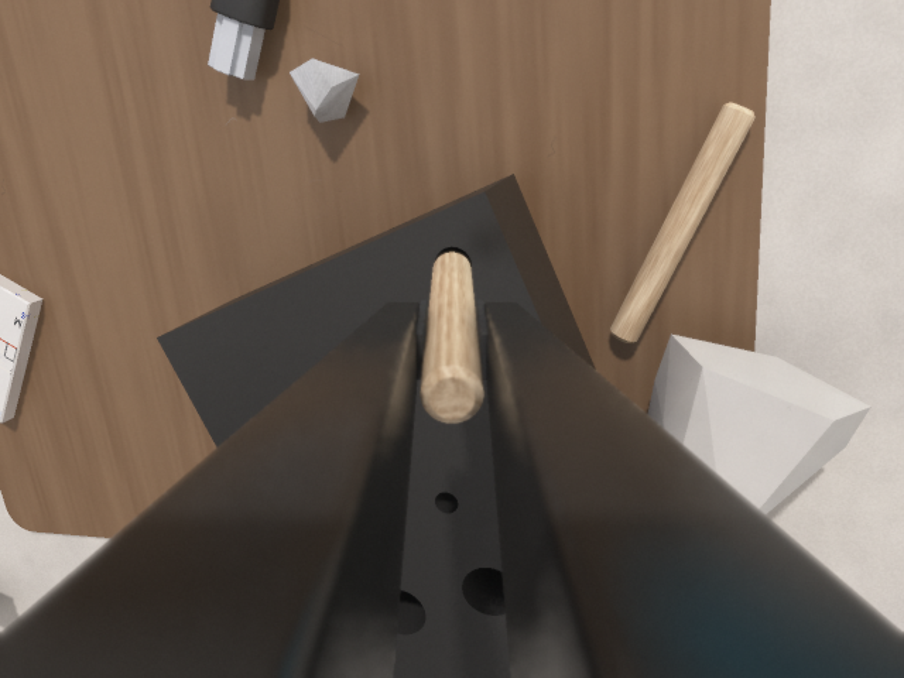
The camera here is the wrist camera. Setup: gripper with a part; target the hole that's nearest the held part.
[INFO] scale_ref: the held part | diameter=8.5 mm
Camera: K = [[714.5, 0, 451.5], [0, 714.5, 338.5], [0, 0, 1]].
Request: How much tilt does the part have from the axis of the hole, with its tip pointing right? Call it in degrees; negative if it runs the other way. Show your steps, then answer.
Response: Tip at (452, 269)
50 mm back along its center line: (452, 347)
If it were straight, that would be at (374, 340)
The difference has a component of 74.6 px right
At about 6.05 px/mm, that's 74.6 / 6.05 = 12.3 mm
Its tail end leans asin(12.3 / 50) = 14° that way, so its tip points left
=> -14

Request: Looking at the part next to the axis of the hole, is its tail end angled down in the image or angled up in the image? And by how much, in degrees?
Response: Down, 1 degree

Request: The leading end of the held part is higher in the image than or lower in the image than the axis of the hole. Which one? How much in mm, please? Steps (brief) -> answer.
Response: Tip at (452, 269), hole at (453, 265)
Gap along the axis ≈ 15.7 mm
Pushed straight in, it lands at (467, 255)
Its miss has a component of 11.7 px up in the image
Scale that way ≈ 4.0 px/mm
Offset = 11.7 / 4.0 = 2.9 mm
=> Higher, 2.9 mm

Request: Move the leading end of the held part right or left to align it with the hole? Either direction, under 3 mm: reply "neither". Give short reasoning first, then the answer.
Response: Tip at (452, 269), hole at (453, 265)
Gap along the axis ≈ 15.7 mm
Pushed straight in, it lands at (467, 255)
Its miss has a component of 14.8 px right
Scale that way ≈ 3.97 px/mm
Offset = 14.8 / 3.97 = 3.7 mm
=> Left

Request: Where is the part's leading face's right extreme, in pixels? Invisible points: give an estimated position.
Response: (465, 269)

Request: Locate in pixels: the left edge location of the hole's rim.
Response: (434, 264)

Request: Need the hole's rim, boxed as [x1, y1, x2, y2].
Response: [434, 246, 472, 284]

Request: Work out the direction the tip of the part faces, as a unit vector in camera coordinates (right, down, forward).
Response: [0.00, -0.34, 0.94]

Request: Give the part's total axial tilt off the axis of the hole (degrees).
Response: 14 degrees
